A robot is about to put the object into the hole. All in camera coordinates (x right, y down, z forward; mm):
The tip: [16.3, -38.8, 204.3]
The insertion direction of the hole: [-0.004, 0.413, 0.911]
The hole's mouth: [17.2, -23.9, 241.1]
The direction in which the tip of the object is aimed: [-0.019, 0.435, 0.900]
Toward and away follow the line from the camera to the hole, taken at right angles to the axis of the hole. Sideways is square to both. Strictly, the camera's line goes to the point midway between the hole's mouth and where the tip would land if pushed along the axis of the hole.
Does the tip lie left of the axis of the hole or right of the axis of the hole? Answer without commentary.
Left

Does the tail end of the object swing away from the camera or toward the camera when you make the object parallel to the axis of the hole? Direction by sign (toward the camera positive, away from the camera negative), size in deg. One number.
1.5

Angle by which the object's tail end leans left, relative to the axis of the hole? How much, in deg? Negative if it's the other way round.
-0.7

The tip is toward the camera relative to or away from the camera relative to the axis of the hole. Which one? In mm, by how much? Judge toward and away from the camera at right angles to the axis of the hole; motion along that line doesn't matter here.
Toward, 1.7 mm
